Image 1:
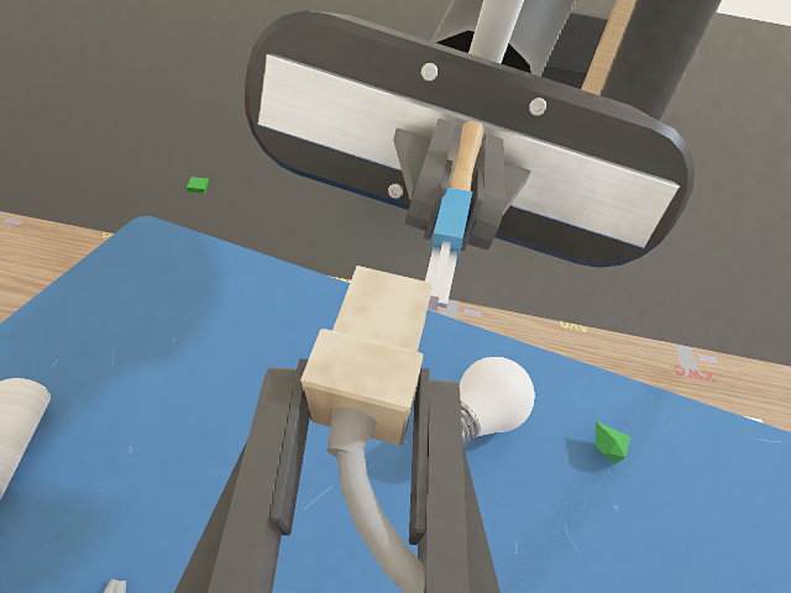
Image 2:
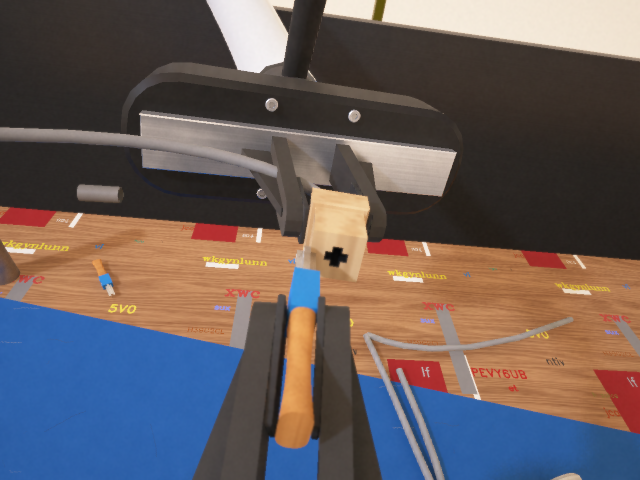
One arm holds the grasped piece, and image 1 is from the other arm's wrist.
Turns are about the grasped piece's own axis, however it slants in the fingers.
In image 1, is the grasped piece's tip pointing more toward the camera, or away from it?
toward

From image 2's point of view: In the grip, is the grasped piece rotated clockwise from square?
yes
